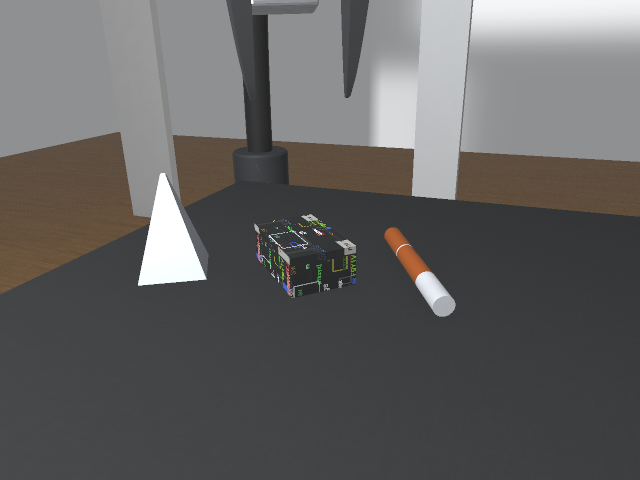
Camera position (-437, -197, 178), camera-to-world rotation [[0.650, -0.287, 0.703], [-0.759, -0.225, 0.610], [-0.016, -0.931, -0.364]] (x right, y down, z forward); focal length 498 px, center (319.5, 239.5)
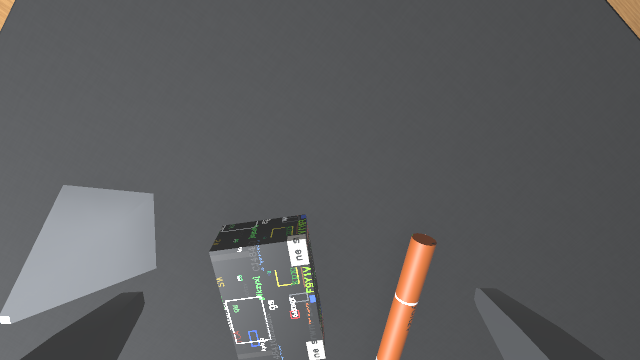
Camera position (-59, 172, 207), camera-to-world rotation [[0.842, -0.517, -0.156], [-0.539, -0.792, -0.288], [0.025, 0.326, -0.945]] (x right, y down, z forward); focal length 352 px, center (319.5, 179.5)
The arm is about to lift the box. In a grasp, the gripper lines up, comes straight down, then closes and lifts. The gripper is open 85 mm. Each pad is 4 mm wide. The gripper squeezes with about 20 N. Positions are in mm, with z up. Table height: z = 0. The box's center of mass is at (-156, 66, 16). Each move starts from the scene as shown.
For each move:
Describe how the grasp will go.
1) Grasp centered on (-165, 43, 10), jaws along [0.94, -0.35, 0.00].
It's held firmly, and lifts cleanly.
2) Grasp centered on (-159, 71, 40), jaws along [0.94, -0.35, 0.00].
The fingers miss it, and close on air.
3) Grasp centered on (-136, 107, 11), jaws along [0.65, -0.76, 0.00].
It slips out as the fingers close.
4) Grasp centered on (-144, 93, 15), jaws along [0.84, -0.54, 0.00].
It's held firmly, and lifts cleanly.
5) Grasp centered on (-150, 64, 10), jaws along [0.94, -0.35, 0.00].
It's held firmly, and lifts cleanly.
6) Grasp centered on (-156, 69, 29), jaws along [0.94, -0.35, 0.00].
It's held firmly, and lifts cleanly.
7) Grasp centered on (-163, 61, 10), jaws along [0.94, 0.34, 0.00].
A finger hits the box on the way in.
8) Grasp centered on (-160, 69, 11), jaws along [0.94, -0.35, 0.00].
It's held firmly, and lifts cleanly.
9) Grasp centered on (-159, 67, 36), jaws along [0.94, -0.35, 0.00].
The fingers miss it, and close on air.
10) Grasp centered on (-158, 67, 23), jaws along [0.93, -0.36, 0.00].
It's held firmly, and lifts cleanly.
